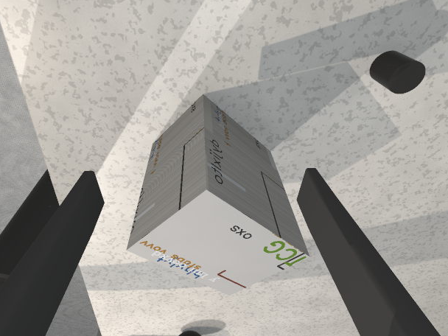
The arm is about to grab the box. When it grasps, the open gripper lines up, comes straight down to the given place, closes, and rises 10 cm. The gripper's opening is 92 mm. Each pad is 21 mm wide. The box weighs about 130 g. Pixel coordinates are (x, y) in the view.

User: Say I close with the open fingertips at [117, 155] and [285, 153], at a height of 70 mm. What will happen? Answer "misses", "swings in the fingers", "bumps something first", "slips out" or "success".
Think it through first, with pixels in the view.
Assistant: Way in: clear.
The fingers overlap it by 29 mm from their tips.
They meet a corner or a slope.
That's too steep for friction to hold.
Answer: slips out
